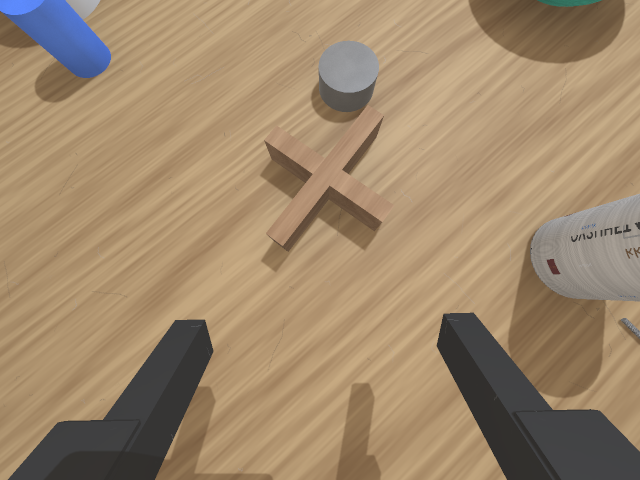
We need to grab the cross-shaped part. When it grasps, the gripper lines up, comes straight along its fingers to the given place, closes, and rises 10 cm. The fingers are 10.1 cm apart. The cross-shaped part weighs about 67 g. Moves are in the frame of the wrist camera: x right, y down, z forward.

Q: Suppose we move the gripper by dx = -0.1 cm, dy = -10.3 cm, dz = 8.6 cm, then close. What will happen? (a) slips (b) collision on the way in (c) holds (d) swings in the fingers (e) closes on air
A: a
